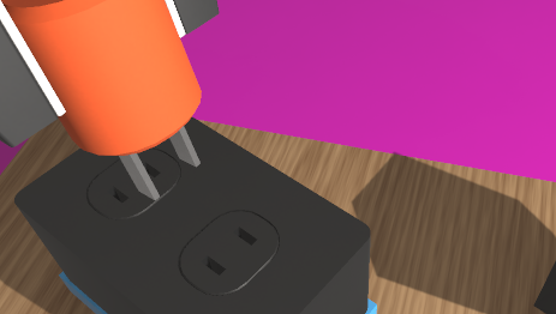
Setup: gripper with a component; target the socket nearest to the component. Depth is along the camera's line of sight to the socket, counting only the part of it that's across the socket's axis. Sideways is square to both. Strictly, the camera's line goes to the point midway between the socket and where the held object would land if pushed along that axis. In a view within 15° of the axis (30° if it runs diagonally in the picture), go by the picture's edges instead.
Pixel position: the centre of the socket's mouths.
[229, 250]
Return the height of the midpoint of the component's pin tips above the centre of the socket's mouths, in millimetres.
35
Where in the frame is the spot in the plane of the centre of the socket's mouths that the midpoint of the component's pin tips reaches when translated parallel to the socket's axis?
[200, 260]
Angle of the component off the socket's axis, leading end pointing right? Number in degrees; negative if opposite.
6
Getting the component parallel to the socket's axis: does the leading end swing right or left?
Left
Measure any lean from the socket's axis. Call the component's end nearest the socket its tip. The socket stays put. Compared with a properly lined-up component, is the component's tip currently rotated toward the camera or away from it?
The tip is rotated 10° toward the camera.
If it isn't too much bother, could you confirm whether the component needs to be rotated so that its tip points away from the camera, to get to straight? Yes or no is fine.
Yes
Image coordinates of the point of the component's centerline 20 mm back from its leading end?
[135, 109]
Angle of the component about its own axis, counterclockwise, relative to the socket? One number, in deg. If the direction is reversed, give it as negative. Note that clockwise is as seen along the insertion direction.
0
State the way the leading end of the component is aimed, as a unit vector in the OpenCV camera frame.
[0.18, 0.69, 0.70]
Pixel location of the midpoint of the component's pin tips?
[170, 178]
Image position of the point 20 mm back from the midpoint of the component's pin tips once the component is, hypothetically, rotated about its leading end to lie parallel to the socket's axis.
[148, 116]
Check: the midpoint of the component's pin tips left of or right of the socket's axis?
Left
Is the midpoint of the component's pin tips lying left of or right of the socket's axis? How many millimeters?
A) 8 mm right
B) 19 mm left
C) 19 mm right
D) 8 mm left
D
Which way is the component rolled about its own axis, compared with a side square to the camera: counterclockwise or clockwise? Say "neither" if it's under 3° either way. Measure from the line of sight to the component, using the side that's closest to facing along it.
Counterclockwise
